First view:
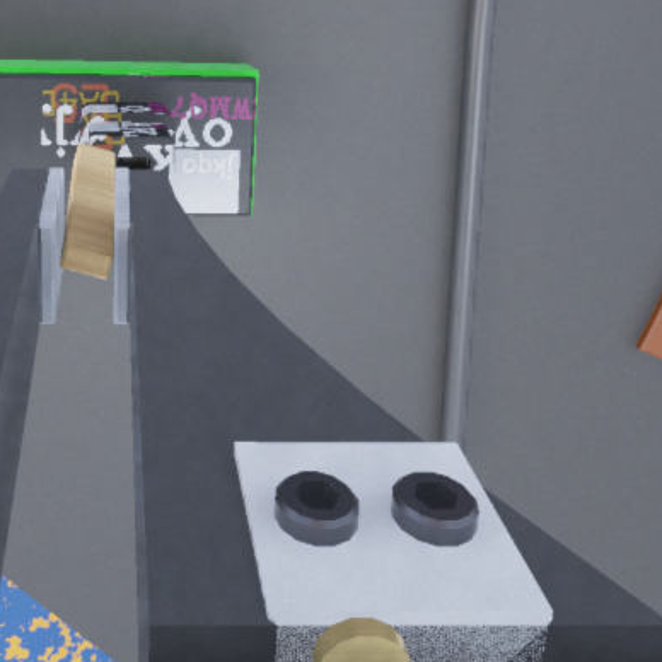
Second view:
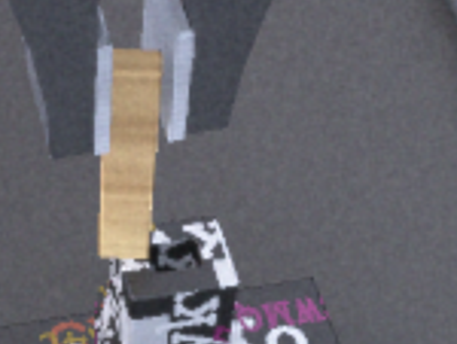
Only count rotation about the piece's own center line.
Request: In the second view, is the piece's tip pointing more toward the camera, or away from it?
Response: Away
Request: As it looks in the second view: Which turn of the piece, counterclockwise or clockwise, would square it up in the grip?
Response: Counterclockwise
